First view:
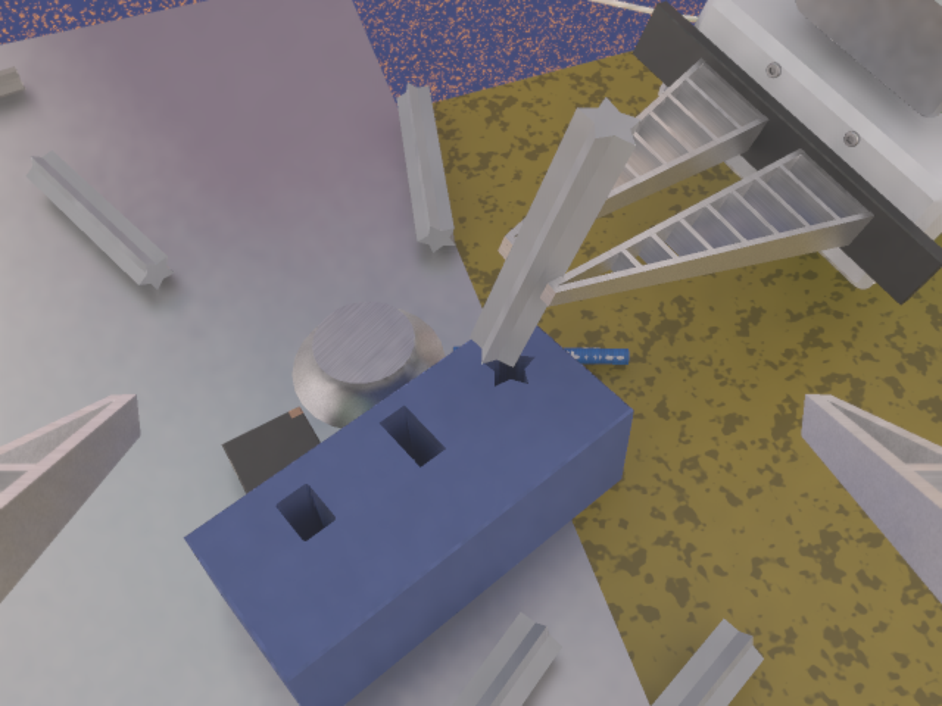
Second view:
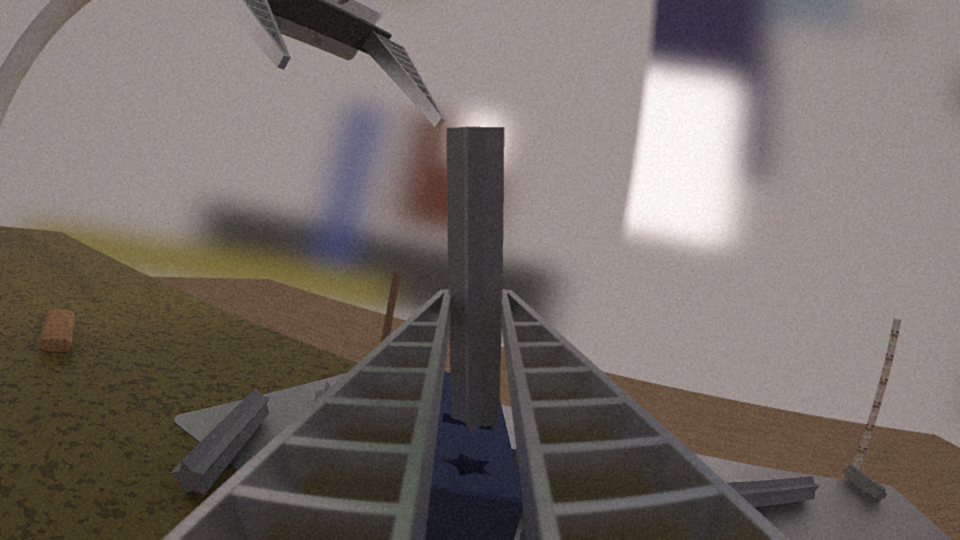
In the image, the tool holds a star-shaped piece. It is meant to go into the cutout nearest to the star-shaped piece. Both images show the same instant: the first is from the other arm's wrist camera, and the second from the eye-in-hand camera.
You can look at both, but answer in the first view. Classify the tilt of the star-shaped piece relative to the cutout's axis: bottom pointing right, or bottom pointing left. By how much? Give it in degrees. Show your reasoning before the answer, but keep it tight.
Bottom at x=495, y=346
50 mm back along its center line: x=552, y=236
If it were straight, that would be at x=492, y=231
The difference has a component of 60.2 px right
At about 3.89 px/mm, that's 60.2 / 3.89 = 15.5 mm
Its top leans asin(15.5 / 50) = 18° that way, so its bottom points left
Final answer: left, 18°

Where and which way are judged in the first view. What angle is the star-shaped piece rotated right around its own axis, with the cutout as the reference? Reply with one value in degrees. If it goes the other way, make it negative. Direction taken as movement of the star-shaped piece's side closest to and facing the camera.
0

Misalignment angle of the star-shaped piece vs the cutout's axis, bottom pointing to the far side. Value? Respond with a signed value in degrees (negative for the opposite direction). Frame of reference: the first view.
0

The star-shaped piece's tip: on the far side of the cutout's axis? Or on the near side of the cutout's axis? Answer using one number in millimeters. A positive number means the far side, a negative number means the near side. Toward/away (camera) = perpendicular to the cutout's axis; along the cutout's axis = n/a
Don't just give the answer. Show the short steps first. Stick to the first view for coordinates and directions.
The first view: bottom at x=495, y=346, cutout at x=509, y=366
The second view: bottom at x=477, y=417, cutout at x=468, y=465
Let g be the gap along the axis, d the offset away from the first view's camera, and s the offset to the right in the first view
s ≈ -4.0 mm
In the first view it looks 5.8 mm out along the axis: 0.58 g + 0.82 d + 0.01 s = 5.8
In the second view it looks 15.8 mm out along the axis: 0.89 g - 0.25 d - 0.37 s = 15.8
Solving: g = 15.1 mm, d = -3.6 mm
Final answer: -3.6

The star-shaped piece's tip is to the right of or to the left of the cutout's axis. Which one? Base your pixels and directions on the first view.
left
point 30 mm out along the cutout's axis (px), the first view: x=508, y=306
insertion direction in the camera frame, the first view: [0.04, 0.59, 0.81]
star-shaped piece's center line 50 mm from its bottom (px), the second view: x=477, y=269
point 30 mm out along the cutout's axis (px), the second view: x=488, y=379
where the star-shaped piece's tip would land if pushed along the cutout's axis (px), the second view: x=468, y=457
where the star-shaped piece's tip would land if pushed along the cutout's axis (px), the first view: x=496, y=375

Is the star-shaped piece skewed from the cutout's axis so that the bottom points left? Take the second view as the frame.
no

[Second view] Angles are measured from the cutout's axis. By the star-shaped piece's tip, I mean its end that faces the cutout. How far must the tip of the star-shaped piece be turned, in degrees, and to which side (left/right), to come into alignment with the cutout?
10 degrees, left

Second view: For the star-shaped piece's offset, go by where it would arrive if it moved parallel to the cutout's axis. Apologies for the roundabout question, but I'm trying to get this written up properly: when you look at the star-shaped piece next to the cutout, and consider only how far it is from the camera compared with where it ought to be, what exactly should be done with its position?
Move it closer to the camera

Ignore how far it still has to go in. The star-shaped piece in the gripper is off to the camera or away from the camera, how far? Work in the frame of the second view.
Away from the camera, 5.2 mm.

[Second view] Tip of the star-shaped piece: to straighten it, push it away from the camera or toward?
Toward

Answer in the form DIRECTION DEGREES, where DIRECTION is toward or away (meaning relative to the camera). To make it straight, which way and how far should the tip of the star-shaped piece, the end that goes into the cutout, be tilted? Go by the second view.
toward 15

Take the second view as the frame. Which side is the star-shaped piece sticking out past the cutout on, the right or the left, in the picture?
left

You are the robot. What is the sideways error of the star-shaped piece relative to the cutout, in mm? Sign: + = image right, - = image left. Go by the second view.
-0.7 mm
